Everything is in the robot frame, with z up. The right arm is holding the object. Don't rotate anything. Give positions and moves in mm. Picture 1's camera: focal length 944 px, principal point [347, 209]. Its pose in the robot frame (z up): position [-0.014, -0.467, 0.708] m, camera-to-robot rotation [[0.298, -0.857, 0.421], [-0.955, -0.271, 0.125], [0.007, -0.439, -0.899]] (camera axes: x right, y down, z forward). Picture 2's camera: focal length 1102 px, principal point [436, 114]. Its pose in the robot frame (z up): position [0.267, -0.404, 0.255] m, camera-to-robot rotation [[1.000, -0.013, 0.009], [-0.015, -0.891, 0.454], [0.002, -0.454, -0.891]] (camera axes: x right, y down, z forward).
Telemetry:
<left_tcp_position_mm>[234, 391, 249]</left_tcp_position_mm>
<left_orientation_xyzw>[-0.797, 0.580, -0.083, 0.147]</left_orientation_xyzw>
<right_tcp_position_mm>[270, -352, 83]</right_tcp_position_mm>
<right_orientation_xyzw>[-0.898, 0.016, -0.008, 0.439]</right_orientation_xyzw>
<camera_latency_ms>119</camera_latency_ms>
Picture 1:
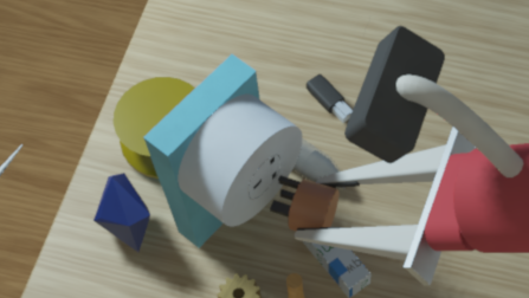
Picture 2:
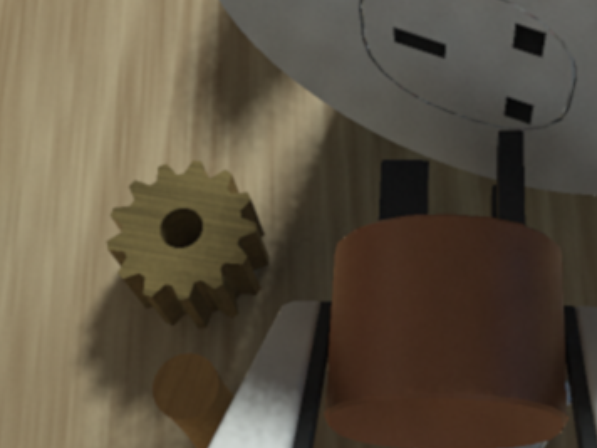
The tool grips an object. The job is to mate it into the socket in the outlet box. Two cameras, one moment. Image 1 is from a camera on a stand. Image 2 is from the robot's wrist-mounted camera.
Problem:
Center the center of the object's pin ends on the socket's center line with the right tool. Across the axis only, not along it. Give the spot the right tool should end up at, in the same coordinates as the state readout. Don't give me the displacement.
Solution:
[269, -352, 106]
